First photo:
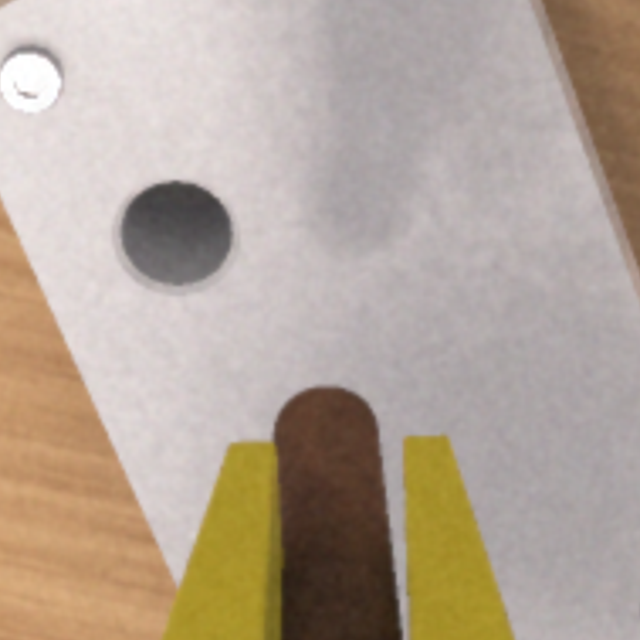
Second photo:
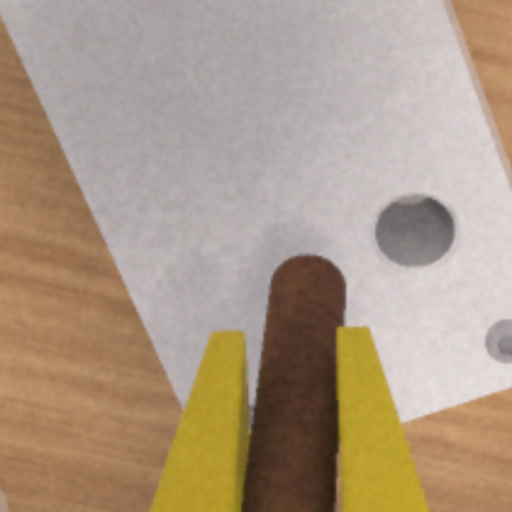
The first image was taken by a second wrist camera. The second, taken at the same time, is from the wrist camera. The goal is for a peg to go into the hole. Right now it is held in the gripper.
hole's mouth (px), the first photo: (176, 236)
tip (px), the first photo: (325, 433)
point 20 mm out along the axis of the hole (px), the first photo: (156, 356)
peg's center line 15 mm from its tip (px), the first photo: (335, 549)
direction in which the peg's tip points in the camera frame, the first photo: [-0.07, -0.37, 0.92]
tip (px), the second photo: (308, 288)
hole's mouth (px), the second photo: (415, 234)
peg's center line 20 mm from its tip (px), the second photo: (297, 404)
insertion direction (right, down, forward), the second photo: [-0.02, -0.40, 0.92]
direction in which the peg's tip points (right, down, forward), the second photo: [0.02, -0.39, 0.92]
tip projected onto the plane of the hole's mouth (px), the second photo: (307, 189)
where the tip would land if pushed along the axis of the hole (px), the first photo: (328, 299)

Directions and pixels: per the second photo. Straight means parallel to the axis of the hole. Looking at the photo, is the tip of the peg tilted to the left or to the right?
To the right.

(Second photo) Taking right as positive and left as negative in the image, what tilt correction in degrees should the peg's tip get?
-3°

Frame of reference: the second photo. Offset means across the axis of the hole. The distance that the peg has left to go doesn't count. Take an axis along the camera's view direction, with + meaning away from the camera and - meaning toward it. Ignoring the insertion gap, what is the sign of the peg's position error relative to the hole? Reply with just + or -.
-

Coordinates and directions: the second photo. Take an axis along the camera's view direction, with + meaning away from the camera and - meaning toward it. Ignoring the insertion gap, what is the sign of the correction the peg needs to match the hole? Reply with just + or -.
+

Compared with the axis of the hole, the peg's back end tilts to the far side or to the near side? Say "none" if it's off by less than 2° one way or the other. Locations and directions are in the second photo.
none
